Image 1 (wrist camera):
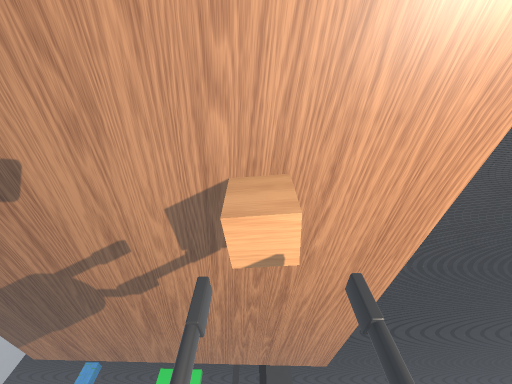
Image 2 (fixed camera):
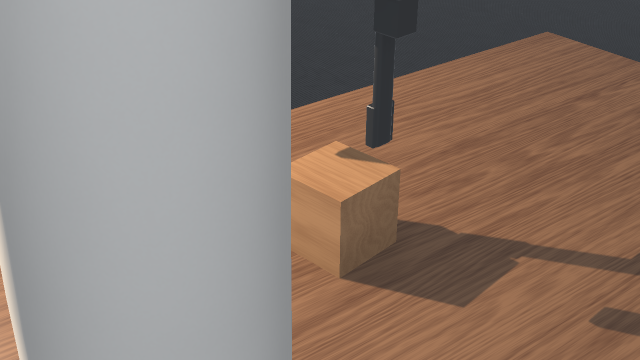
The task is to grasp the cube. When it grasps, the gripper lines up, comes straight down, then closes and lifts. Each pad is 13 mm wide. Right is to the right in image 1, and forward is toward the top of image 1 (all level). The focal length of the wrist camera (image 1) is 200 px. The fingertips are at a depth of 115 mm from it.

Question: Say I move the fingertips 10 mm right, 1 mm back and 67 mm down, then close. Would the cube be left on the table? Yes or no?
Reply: Yes

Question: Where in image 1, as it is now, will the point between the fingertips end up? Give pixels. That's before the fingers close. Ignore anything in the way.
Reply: (282, 210)

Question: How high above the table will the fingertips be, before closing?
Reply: 18 mm

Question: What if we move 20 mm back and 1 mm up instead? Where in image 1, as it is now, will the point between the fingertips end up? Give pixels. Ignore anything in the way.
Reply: (276, 302)

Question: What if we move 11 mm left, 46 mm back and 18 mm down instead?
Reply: (257, 295)

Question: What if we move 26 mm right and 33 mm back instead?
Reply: (314, 311)
